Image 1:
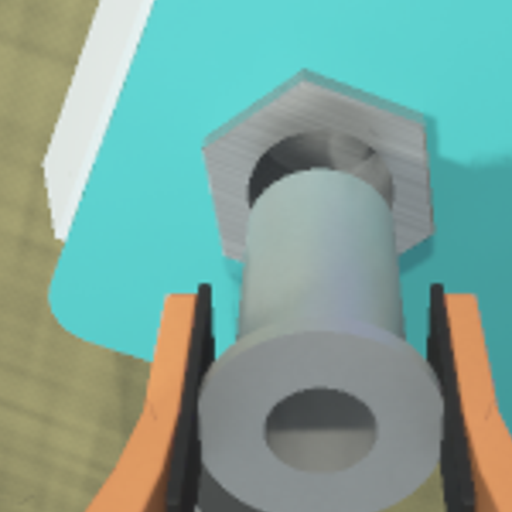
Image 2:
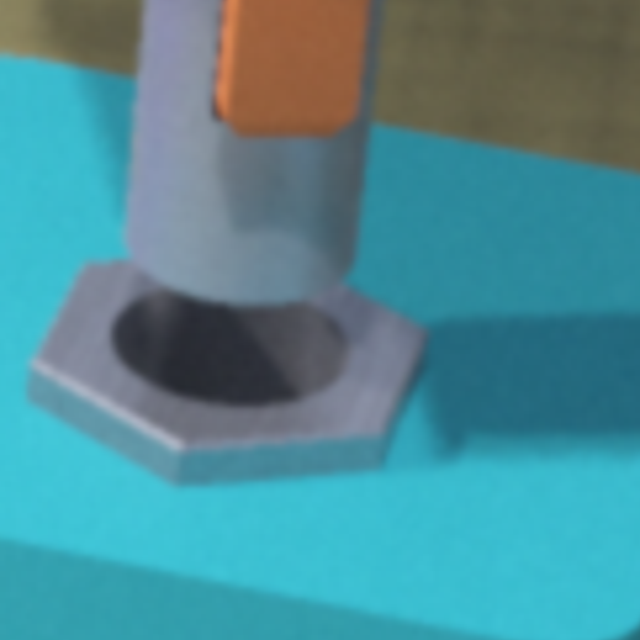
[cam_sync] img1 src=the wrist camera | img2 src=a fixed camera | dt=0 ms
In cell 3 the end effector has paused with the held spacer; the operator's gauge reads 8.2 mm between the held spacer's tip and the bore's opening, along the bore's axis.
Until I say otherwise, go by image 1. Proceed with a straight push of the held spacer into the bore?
Yes. It's lined up and straight, so push it straight in.
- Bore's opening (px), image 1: (320, 194)
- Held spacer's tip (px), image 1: (320, 232)
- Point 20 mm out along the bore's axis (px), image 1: (320, 296)
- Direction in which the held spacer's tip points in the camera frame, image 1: [0.00, -0.48, 0.88]
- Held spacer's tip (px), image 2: (240, 245)
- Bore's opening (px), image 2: (230, 343)
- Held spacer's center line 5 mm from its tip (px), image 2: (246, 184)
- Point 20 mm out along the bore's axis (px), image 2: (255, 99)
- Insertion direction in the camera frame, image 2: [-0.07, 0.80, 0.60]
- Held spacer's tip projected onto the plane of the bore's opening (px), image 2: (230, 343)
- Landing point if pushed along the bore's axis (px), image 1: (320, 194)
